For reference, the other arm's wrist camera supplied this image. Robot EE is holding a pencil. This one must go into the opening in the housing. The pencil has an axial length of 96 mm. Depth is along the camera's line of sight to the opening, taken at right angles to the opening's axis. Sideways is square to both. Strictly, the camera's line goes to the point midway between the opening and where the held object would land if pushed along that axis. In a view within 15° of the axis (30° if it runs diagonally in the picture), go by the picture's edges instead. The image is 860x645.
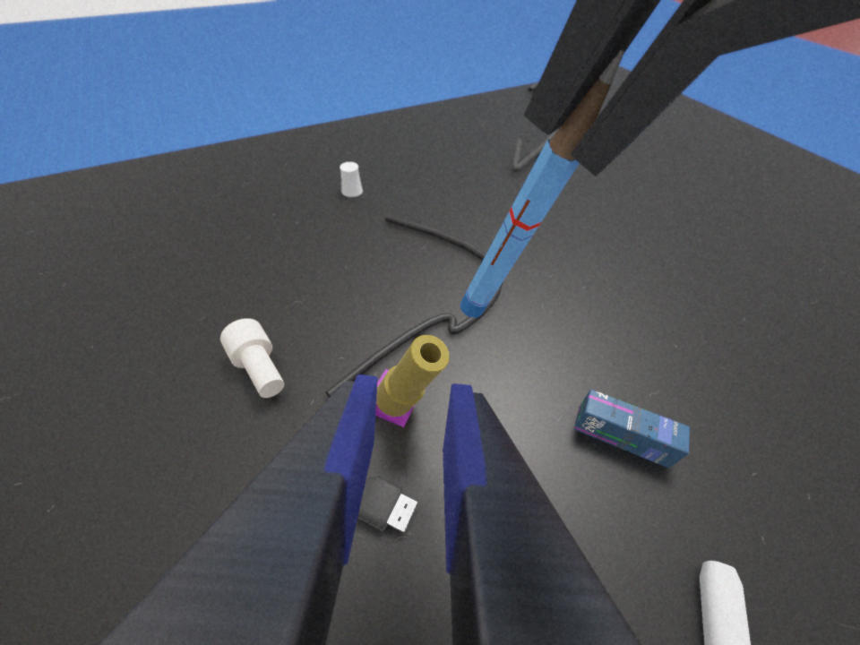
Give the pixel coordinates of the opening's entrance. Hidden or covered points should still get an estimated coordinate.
[430, 352]

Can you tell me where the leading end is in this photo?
[471, 308]

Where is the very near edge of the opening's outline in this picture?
[424, 360]

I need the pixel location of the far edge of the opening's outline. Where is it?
[436, 345]

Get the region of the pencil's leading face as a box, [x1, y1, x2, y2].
[461, 300, 480, 316]

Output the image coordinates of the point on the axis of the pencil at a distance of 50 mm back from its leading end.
[524, 217]

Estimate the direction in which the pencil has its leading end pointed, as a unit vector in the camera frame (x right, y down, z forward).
[-0.22, 0.51, 0.83]

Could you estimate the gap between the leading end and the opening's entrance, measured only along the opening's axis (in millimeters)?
31.7 mm

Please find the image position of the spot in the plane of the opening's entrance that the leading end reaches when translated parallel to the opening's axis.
[441, 344]

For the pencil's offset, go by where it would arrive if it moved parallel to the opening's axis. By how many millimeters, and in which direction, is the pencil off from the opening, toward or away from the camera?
7.4 mm away from the camera

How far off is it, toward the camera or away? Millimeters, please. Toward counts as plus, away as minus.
-7.4 mm

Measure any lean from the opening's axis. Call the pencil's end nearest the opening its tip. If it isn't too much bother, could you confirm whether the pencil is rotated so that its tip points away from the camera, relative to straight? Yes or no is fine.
Yes

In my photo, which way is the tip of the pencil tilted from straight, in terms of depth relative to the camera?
Away from the camera

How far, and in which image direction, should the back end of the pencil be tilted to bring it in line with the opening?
5.7° to the right

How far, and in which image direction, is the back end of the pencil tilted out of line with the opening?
5.7° to the left

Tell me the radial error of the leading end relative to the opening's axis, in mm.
7.5 mm
